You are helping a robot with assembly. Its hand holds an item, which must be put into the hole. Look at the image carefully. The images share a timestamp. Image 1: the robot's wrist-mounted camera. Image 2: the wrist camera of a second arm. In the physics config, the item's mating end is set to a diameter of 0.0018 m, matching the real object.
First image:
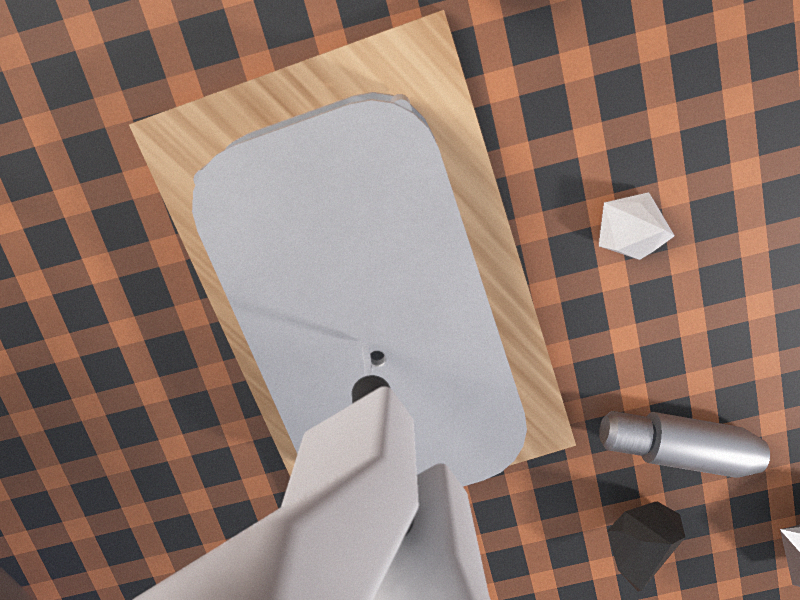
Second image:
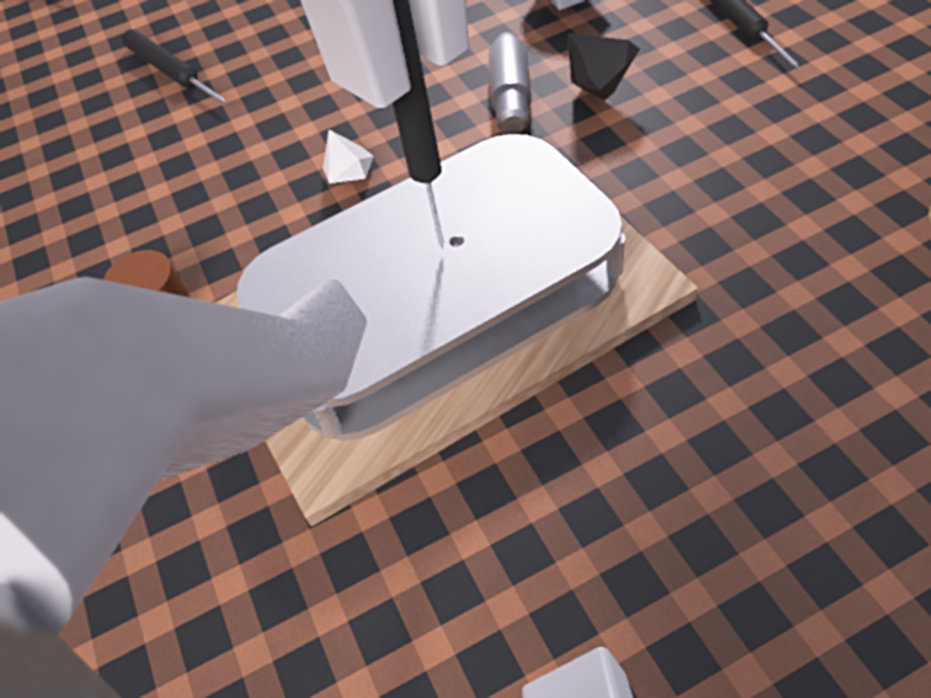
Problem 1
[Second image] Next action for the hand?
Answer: Swing the item's rear end 4° closer to the camera, pivoting on its tip. Shift the item 4.3 mm right and 3.2 mm farther from the camera. Then push it straight in.
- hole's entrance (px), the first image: [377, 358]
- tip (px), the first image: [365, 344]
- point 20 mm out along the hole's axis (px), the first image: [376, 394]
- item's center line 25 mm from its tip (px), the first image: [370, 388]
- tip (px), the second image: [442, 249]
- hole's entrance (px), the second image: [456, 241]
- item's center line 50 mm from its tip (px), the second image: [408, 93]
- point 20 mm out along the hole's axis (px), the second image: [447, 189]
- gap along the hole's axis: 1.1 mm
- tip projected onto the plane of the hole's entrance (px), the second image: [443, 252]
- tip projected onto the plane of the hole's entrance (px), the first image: [365, 342]
